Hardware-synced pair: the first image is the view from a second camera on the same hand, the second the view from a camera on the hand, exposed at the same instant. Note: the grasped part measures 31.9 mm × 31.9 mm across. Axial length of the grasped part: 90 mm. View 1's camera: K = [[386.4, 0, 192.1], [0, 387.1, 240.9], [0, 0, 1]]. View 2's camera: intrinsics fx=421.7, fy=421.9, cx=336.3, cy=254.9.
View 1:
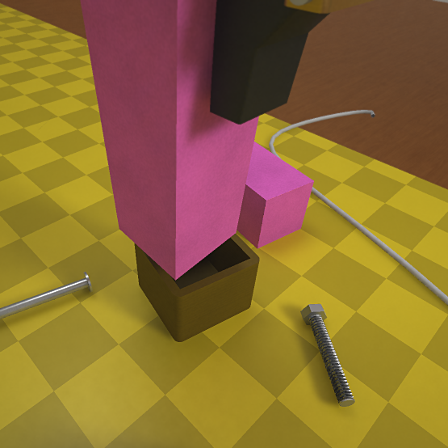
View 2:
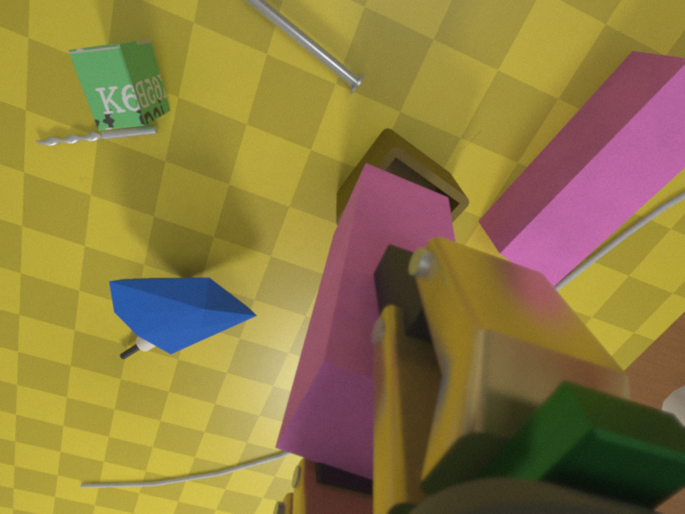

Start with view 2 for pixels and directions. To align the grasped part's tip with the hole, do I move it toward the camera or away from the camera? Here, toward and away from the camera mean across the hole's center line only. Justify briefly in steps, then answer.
View 2: leading end at [388, 216], hole at [401, 212]
View 1: leading end at [177, 230], hole at [195, 247]
Let g be the gap along the axis, d the offset away from view 2's camera, and s the offset to the right in view 2
s ≈ -5.4 mm
In view 2 it looks -0.3 mm out along the axis: 0.43 g + 0.9 d + 0.03 s = -0.3
In view 1 it looks 6.2 mm out along the axis: 0.73 g - 0.05 d + 0.69 s = 6.2
Solving: g = 13.2 mm, d = -6.4 mm
Final answer: away

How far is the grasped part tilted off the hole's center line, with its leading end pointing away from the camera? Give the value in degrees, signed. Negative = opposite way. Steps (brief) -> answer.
Leading end at [388, 216]
50 mm back along its center line: [381, 304]
If it were straight, that would be at [407, 294]
The difference has a component of 5.1 px away from the camera
At about 2.96 px/mm, that's 5.1 / 2.96 = 1.7 mm
Its rear end leans asin(1.7 / 50) = 2° that way, so its leading end points toward the camera
Final answer: -2

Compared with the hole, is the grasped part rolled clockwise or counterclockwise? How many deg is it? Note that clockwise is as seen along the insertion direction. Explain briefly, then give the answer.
Across its leading end, its midline runs from [348, 200] to [426, 232]
Matched to the hole, that would run from [353, 192] to [421, 239]
So it's rolled about 14° counterclockwise
Final answer: counterclockwise, 14°

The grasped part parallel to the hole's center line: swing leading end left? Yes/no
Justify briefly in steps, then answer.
Leading end at [388, 216]
50 mm back along its center line: [381, 304]
If it were straight, that would be at [407, 294]
The difference has a component of 28.2 px left
At about 3.66 px/mm, that's 28.2 / 3.66 = 7.7 mm
Its rear end leans asin(7.7 / 50) = 9° that way, so its leading end points right
Final answer: yes

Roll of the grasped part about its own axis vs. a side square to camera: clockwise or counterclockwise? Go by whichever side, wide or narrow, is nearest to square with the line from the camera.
clockwise
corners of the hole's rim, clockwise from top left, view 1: [142, 237], [207, 214], [250, 258], [180, 289]
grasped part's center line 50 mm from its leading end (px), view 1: [179, 118]
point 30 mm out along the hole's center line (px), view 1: [197, 188]
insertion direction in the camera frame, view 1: [-0.02, 0.74, 0.68]
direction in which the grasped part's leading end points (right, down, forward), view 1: [-0.04, 0.62, 0.78]
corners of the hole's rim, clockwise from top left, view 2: [395, 156], [460, 203], [407, 261], [344, 221]
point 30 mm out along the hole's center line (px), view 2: [413, 248]
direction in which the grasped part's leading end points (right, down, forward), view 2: [0.14, -0.57, 0.81]
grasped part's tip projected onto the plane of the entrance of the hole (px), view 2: [384, 202]
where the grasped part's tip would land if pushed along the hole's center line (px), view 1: [177, 255]

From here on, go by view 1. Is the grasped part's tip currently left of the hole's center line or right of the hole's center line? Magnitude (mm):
left, 7.1 mm

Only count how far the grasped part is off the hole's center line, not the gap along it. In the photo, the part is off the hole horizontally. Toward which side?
The left side
